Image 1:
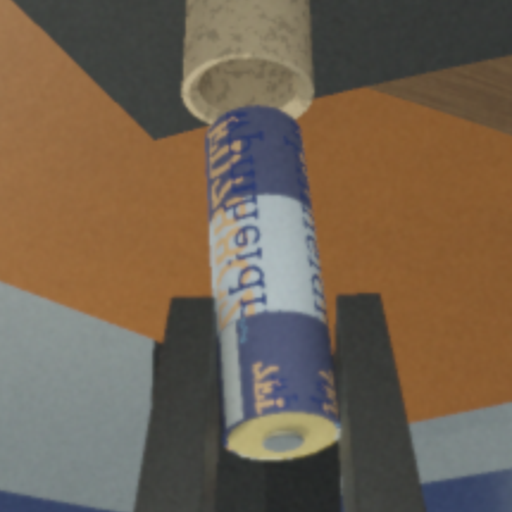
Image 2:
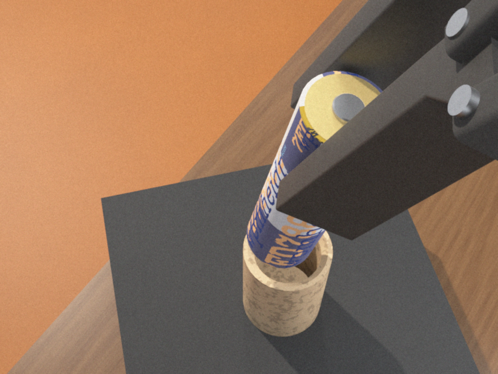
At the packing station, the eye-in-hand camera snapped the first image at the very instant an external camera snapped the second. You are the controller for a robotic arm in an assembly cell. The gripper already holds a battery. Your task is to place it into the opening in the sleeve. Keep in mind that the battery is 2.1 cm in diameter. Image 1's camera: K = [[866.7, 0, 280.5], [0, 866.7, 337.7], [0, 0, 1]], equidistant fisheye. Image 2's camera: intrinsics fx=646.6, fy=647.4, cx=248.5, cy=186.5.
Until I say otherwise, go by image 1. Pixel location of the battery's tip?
[253, 138]

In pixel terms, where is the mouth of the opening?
[248, 94]

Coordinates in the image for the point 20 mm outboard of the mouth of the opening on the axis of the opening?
[247, 171]

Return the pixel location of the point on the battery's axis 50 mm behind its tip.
[272, 337]

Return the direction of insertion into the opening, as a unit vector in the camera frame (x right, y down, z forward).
[-0.02, -0.94, 0.35]

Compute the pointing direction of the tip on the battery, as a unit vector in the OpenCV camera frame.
[-0.09, -0.86, 0.50]

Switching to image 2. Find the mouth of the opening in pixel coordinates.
[287, 249]

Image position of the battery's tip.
[280, 236]

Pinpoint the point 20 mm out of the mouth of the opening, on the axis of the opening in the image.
[291, 218]

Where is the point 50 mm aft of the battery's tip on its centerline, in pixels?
[323, 156]

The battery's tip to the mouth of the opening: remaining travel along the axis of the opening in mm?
9.8 mm

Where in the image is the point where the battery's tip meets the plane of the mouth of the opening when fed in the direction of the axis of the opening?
[278, 250]

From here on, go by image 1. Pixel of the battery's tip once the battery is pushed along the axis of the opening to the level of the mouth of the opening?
[253, 102]

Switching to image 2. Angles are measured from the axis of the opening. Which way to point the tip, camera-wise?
Toward the camera.

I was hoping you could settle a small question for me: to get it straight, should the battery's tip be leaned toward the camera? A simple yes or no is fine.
Yes

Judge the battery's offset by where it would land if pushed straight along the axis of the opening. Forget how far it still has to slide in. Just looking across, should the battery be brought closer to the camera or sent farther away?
farther away

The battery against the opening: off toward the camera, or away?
toward the camera

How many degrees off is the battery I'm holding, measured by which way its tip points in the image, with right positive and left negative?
-10°

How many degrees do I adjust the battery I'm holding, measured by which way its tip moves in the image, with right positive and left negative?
10°

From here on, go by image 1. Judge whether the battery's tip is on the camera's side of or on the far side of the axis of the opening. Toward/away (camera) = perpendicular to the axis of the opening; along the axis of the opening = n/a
Far side

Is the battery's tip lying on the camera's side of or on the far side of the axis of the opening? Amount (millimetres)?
Far side, 2.8 mm

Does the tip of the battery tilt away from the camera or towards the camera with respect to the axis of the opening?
Away

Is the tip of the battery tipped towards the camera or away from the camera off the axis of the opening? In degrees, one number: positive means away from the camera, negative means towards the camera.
10
